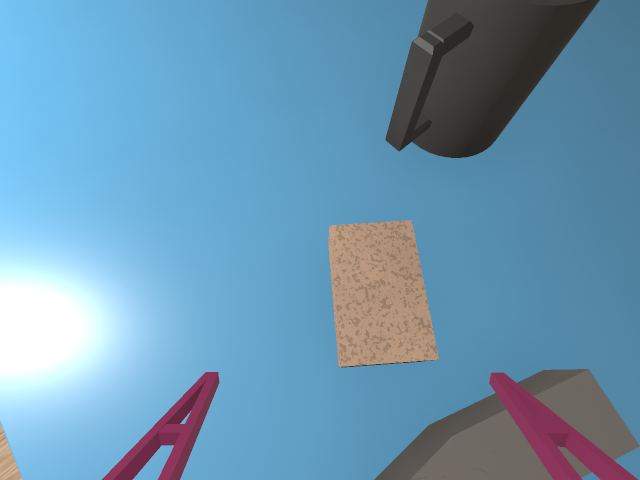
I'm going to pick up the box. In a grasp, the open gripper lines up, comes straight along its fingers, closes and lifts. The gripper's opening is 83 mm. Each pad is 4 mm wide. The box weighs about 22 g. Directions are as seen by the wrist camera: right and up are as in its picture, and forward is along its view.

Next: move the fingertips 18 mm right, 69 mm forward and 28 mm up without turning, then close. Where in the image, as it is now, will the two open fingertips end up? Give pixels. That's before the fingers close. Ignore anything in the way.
(294, 267) and (454, 267)

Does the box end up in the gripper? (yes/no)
yes

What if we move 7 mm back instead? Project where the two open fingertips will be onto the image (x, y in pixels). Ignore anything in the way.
(211, 387) and (502, 387)

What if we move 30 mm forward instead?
(242, 345) and (450, 345)

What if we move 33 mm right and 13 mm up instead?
(327, 334) and (598, 335)

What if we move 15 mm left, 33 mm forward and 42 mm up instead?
(207, 241) and (410, 240)

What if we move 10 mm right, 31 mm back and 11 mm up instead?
(222, 386) and (617, 386)

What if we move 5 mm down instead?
(218, 392) and (490, 393)
